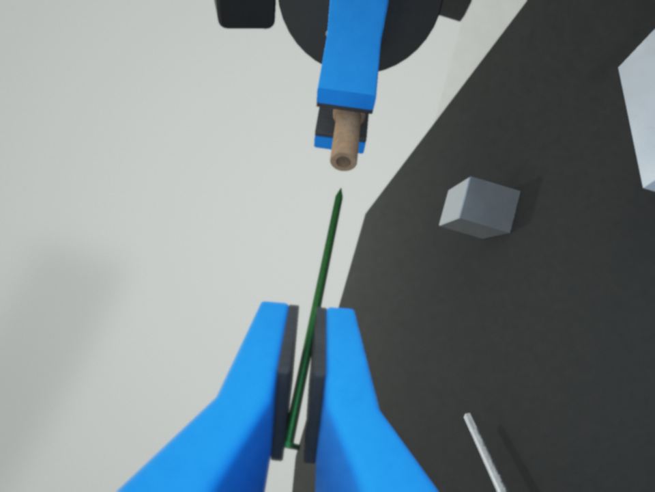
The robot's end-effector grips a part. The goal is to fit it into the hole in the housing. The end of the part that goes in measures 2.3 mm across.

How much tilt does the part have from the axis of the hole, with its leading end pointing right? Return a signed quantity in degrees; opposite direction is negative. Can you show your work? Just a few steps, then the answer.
Leading end at (341, 188)
50 mm back along its center line: (306, 354)
If it were straight, that would be at (321, 353)
The difference has a component of 15.0 px left
At about 4.4 px/mm, that's 15.0 / 4.4 = 3.4 mm
Its tail end leans asin(3.4 / 50) = 4° that way, so its leading end points right
So: 4
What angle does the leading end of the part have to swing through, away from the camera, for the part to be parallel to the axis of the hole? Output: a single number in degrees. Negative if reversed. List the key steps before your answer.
If it were straight, the part would be seen about 48° from end-on
It's seen about 50° from end-on
Its tail end leans 50 - 48 = 2° away from the camera, so its leading end points towards the camera
So: 2
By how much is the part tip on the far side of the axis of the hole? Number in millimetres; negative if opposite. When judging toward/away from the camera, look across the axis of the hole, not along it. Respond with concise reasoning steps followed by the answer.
Leading end at (341, 188), hole at (343, 162)
Gap along the axis ≈ 21.2 mm
Pushed straight in, it lands at (346, 140)
Its miss has a component of 22.1 px towards the camera
Scale that way ≈ 2.24 px/mm
Offset = 22.1 / 2.24 = 9.9 mm
So: -9.9
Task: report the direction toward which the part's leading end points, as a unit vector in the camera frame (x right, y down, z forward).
[0.18, -0.84, 0.51]
